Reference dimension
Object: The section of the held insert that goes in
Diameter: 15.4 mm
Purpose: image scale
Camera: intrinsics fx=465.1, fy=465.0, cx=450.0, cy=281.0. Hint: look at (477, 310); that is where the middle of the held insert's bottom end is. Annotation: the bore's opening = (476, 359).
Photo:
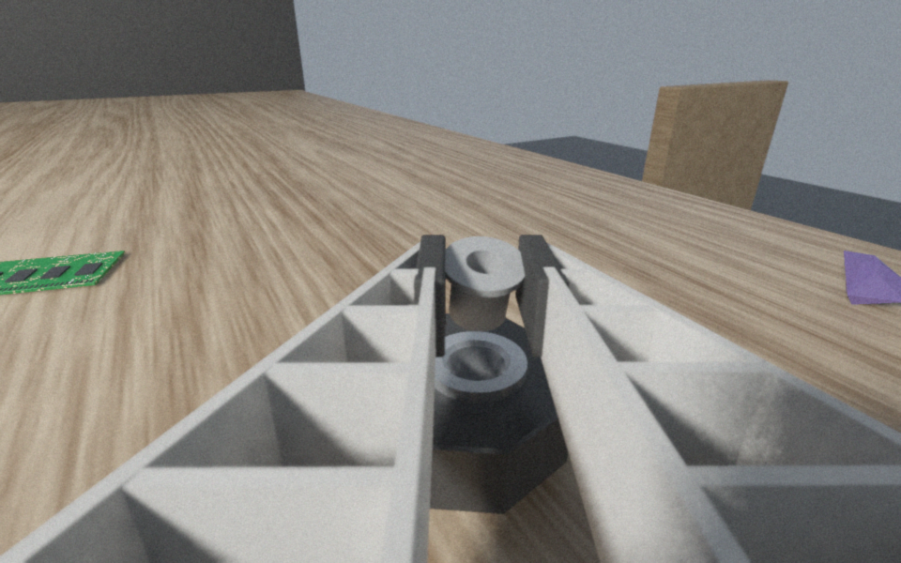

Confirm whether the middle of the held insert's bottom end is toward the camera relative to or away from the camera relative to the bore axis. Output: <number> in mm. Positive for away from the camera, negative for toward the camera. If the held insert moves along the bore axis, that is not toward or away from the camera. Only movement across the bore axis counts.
3.6

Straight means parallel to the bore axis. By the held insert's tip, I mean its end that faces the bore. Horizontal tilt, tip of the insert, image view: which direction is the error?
Left

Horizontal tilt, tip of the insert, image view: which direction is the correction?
Right

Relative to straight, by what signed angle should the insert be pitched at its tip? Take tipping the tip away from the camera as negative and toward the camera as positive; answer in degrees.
+15°

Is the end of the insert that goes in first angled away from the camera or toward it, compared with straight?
away

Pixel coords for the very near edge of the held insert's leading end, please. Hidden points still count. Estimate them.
(476, 331)

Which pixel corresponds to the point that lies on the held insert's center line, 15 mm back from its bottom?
(483, 267)

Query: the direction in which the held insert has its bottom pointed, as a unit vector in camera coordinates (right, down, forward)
[-0.06, 0.75, 0.66]

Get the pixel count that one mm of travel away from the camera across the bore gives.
2.2

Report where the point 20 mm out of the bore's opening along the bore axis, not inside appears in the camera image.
(478, 294)

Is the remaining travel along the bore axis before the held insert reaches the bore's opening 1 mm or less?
No

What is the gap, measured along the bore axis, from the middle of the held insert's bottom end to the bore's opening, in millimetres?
13.2 mm

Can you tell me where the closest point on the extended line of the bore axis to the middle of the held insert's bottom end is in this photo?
(477, 317)

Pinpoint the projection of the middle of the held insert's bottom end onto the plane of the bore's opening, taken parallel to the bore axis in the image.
(476, 351)
